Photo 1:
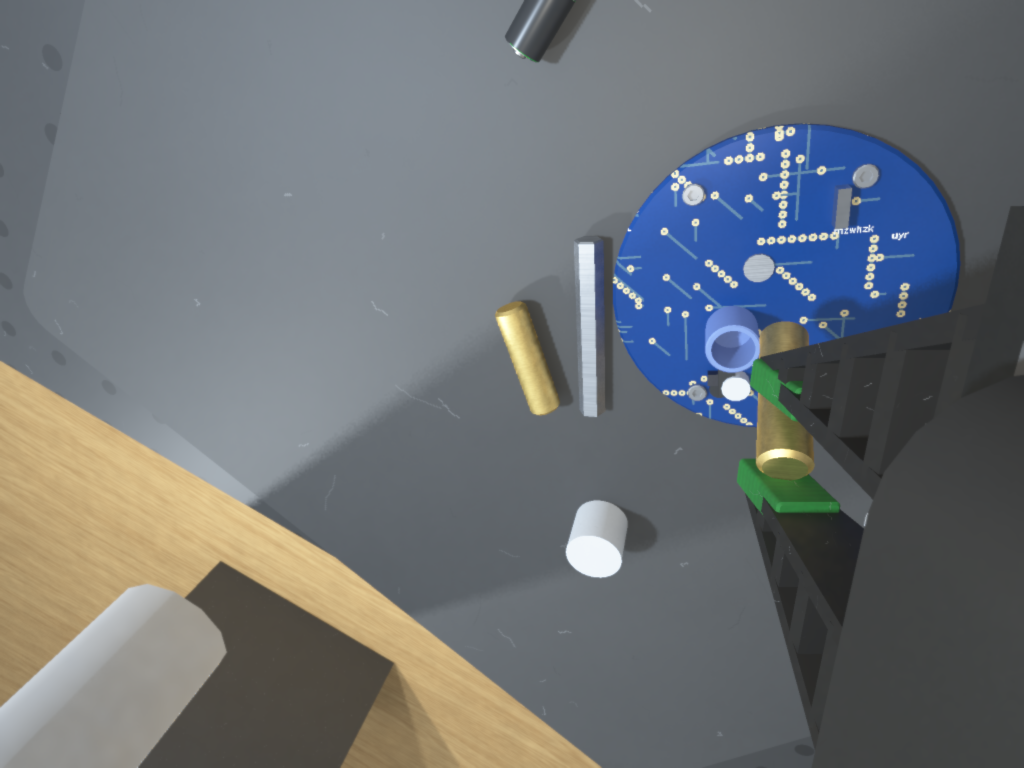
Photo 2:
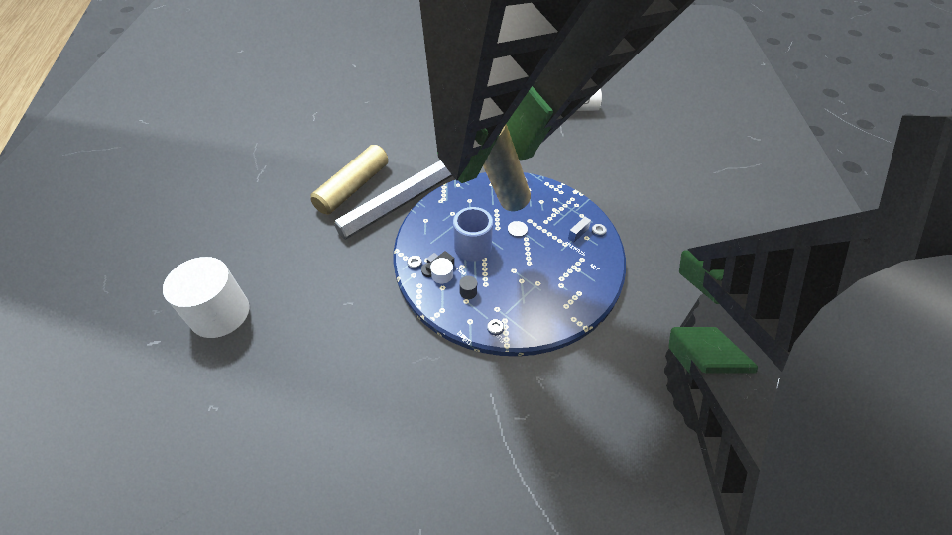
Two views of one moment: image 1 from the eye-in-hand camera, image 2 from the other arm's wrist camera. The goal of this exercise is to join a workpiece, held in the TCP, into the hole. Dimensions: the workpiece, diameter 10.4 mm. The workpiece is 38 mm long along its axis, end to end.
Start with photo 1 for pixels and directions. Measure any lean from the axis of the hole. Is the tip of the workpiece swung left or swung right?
It's swung right.
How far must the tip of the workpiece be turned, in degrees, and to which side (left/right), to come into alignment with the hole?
7 degrees, left
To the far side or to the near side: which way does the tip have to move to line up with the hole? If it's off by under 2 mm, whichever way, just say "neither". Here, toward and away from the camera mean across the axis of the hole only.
far side
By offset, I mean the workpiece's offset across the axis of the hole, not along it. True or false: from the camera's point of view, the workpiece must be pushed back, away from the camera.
True
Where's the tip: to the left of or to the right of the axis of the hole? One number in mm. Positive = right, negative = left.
12.1
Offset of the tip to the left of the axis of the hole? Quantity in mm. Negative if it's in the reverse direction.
-12.1
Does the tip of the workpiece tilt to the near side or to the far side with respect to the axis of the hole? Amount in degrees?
near side, 20 degrees
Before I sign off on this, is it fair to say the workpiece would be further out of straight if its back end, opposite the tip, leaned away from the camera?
Yes
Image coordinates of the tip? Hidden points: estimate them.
(783, 334)
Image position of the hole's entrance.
(733, 349)
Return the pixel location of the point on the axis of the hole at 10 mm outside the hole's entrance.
(734, 367)
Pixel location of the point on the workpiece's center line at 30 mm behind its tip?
(784, 437)
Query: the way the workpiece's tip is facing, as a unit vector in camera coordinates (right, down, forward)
[0.28, -0.75, 0.60]
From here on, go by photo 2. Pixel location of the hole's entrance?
(473, 220)
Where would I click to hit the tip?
(515, 199)
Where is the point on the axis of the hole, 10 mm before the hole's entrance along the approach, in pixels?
(473, 199)
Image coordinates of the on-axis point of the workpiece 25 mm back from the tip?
(497, 153)
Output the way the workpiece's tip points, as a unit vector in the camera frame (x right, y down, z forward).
[0.28, 0.41, 0.87]
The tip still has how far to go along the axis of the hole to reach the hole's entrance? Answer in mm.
11.2 mm
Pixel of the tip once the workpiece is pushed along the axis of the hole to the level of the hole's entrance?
(513, 222)
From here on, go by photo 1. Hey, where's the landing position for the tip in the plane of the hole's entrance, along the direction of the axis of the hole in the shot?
(779, 316)
